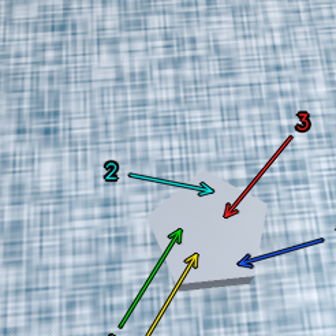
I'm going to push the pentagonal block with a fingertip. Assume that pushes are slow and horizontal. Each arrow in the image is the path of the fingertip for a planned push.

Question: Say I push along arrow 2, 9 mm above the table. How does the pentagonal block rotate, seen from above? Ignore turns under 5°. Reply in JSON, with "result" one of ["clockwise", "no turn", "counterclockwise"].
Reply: {"result": "clockwise"}
